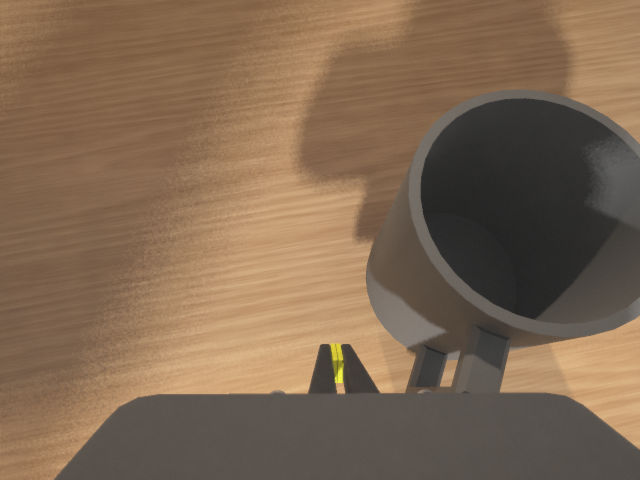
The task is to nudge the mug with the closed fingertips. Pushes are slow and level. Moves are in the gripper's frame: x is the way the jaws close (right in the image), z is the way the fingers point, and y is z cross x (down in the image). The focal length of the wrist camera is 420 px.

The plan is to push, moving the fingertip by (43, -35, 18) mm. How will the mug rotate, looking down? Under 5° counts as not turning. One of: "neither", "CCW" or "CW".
CW
